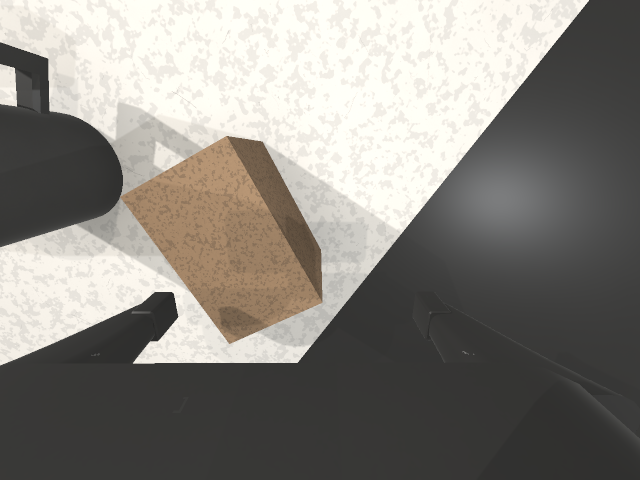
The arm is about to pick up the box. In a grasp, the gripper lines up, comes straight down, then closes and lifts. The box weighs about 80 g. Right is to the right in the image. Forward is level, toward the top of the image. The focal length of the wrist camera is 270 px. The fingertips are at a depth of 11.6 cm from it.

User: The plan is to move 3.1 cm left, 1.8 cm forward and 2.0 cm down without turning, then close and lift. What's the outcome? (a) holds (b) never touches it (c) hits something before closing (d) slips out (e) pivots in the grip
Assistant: a
